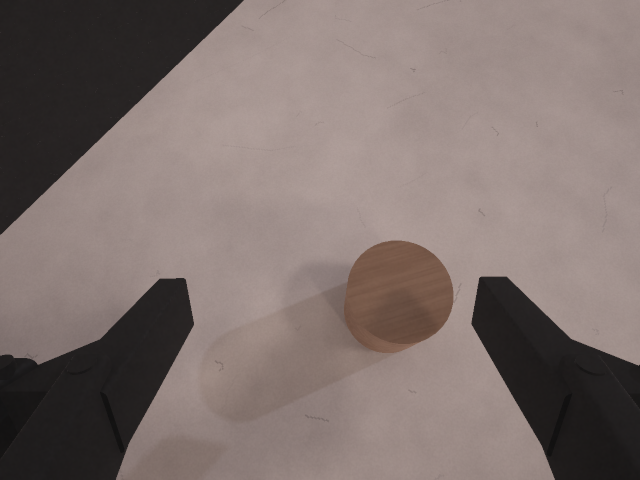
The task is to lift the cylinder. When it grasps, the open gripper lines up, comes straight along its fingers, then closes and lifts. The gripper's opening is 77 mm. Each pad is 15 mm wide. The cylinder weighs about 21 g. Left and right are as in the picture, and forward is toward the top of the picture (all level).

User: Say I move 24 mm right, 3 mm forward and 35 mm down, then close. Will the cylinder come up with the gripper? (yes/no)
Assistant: yes
